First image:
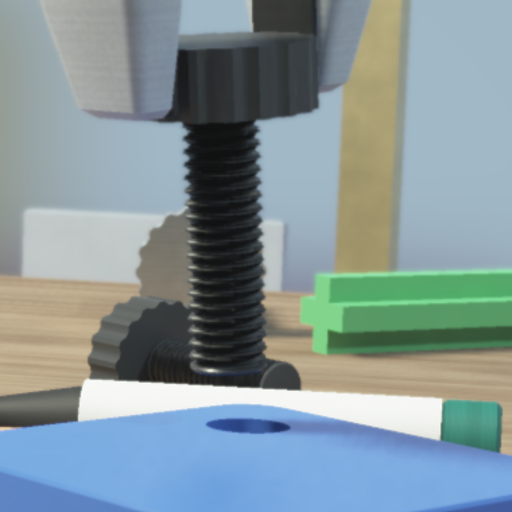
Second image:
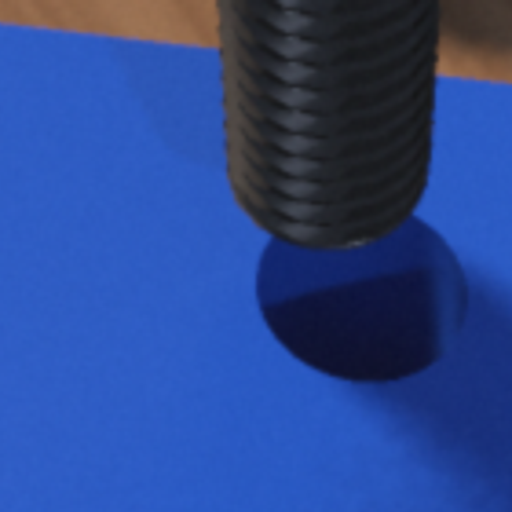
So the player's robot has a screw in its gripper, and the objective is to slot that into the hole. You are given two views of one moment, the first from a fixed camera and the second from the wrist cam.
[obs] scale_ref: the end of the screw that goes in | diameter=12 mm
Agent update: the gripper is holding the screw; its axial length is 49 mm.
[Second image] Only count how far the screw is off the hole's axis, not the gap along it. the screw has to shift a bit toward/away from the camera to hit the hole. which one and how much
toward, 1.2 mm

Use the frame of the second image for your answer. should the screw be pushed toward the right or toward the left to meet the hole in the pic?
toward the right

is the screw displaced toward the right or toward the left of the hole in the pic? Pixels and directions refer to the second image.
toward the left

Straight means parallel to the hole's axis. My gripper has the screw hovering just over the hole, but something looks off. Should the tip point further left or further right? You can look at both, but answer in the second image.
Further left.

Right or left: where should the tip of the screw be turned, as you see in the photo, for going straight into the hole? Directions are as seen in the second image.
left
